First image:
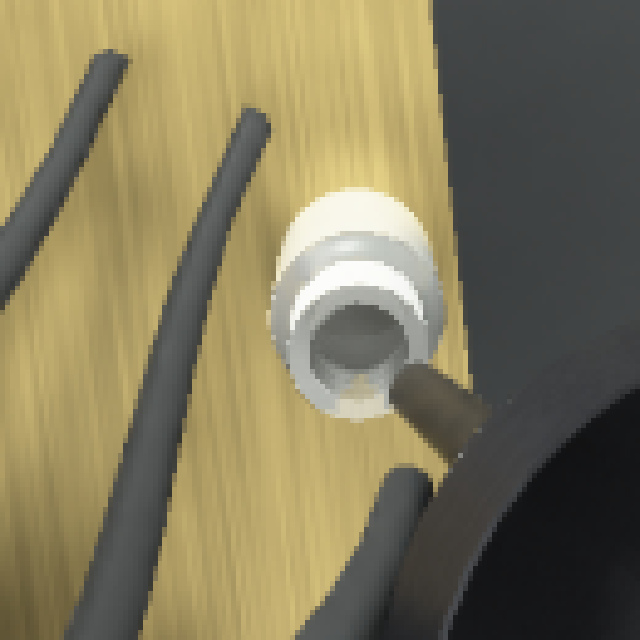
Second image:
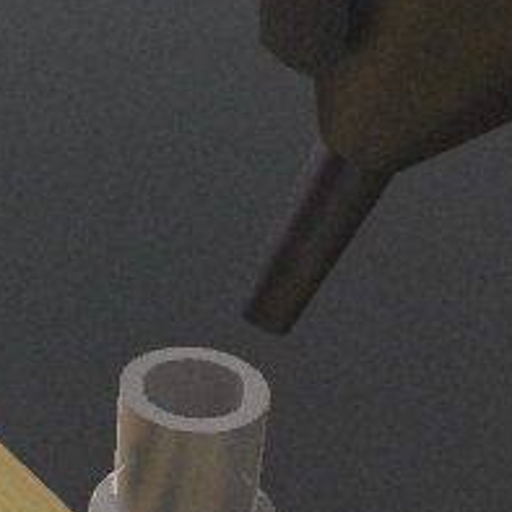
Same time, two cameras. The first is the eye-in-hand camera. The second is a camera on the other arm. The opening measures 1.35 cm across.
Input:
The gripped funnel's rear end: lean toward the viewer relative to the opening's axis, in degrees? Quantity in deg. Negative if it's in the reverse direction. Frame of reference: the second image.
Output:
-9
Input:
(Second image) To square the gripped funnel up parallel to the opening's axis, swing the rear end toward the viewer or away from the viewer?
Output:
toward
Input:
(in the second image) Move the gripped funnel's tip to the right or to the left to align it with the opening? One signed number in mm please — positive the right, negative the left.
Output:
-7.4
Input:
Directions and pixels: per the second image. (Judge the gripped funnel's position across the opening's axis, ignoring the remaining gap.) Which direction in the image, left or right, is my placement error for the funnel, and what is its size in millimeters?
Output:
Right, 7.4 mm
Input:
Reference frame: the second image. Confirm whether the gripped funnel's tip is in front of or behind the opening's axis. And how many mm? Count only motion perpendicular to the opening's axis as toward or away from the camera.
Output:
behind, 2.3 mm
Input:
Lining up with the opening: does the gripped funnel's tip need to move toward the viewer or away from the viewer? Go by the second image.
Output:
toward
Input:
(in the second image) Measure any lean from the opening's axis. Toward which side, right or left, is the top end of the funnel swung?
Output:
right
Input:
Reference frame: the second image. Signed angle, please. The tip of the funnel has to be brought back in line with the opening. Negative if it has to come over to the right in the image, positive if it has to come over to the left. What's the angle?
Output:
-22°
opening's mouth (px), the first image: x=359, y=352
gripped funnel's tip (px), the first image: x=415, y=389
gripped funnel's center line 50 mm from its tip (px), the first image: x=606, y=549
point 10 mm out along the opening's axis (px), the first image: x=359, y=370
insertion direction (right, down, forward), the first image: [-0.19, -0.10, 0.98]
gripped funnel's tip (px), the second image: x=261, y=318
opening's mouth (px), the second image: x=193, y=387
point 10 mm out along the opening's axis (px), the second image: x=199, y=321
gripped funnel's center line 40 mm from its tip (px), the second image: x=435, y=22
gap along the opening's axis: 10.0 mm
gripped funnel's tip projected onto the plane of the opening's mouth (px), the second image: x=253, y=383
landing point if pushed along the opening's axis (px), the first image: x=412, y=370
